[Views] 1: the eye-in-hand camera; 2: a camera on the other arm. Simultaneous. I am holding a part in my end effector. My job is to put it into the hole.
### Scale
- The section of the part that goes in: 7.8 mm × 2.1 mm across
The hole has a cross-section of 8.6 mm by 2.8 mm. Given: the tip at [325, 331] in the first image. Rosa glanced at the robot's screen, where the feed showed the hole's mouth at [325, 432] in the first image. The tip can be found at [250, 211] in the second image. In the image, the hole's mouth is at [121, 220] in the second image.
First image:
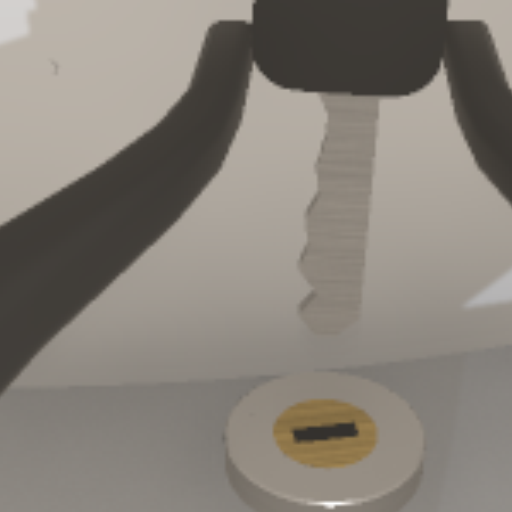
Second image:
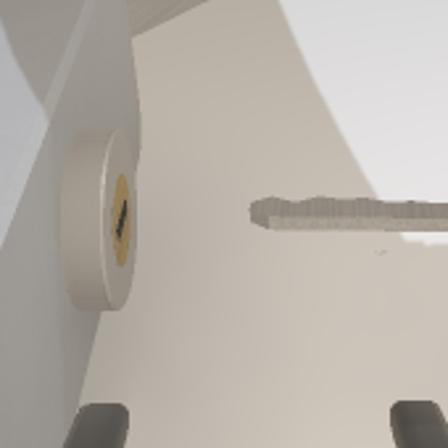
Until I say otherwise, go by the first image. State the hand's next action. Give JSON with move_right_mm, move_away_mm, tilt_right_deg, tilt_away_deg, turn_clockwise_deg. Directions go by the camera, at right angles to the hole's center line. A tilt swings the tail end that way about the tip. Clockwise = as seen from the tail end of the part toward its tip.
{"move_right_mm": 0.7, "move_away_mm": 1.0, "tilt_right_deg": -1, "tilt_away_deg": 0, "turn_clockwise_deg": -14}
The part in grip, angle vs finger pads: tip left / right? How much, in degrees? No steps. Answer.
Left, 4°
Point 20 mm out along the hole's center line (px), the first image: [332, 319]
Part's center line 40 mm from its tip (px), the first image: [348, 34]
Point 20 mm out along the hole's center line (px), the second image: [257, 220]
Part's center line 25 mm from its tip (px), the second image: [421, 213]
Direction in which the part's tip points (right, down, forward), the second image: [-1.00, -0.01, 0.05]
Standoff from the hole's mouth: 19 mm
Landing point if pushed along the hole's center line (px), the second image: [122, 211]
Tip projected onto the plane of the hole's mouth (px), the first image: [319, 437]
